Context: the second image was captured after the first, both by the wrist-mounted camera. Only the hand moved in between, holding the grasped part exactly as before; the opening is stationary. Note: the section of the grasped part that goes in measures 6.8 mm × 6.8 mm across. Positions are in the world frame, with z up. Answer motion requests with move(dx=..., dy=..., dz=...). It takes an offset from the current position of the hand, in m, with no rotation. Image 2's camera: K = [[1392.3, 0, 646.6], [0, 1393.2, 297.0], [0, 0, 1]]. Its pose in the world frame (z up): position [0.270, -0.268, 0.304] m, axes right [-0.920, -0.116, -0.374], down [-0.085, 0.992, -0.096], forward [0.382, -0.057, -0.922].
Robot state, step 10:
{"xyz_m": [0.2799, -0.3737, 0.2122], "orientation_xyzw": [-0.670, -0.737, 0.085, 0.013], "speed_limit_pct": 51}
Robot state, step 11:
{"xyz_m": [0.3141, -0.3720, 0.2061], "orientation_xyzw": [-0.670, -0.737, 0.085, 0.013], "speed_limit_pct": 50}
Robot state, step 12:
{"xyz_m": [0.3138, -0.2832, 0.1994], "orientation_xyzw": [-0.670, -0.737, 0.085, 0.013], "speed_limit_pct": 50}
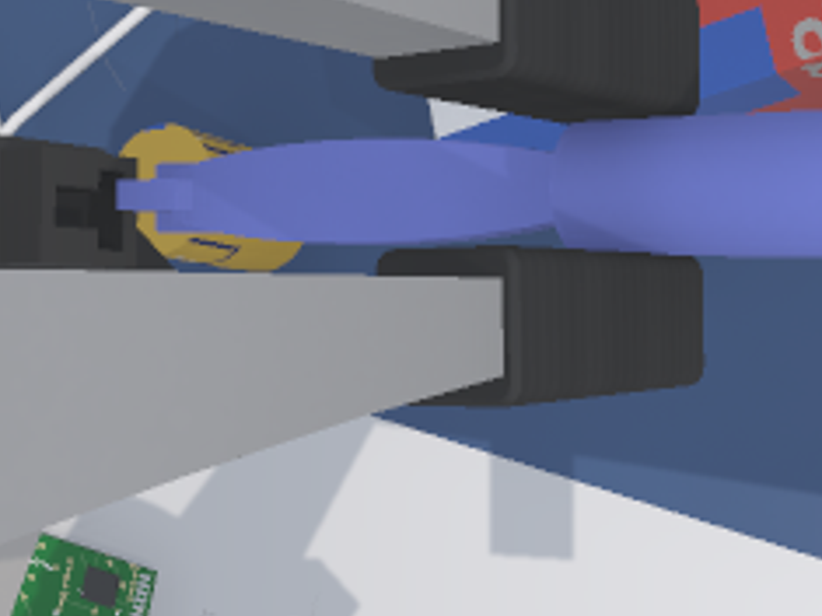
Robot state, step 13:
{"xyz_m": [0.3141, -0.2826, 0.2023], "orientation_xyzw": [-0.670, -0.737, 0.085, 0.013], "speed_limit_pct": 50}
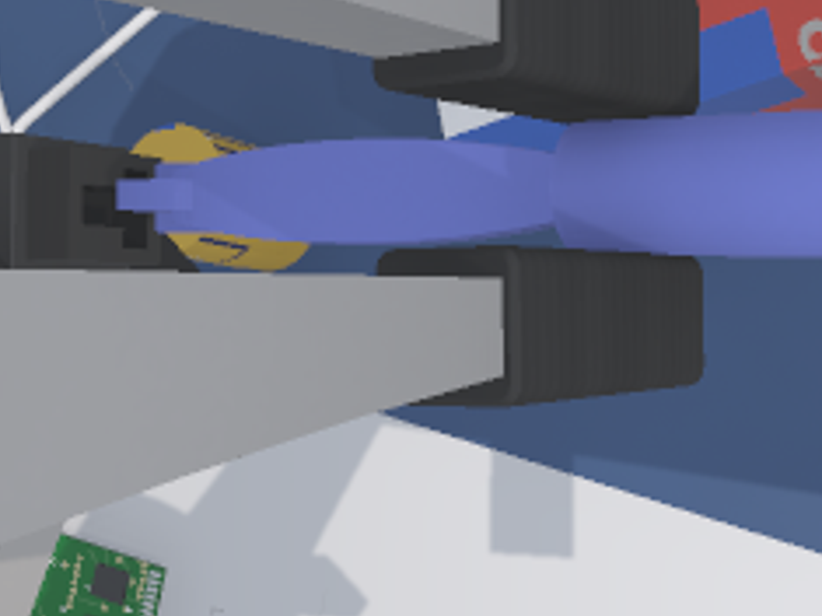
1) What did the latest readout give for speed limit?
50%
